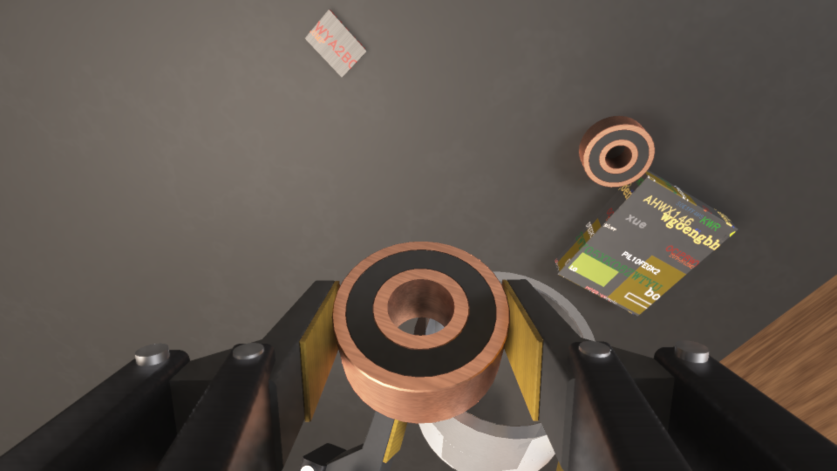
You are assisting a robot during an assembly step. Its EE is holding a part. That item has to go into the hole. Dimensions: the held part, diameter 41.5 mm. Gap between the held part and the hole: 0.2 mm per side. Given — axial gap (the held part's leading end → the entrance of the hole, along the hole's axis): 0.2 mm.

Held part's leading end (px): (421, 342)
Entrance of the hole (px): (504, 343)
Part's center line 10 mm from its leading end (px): (421, 322)
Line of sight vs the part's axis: 29.5°
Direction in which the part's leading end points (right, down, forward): [0.01, 0.68, 0.73]
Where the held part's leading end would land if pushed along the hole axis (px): (421, 343)
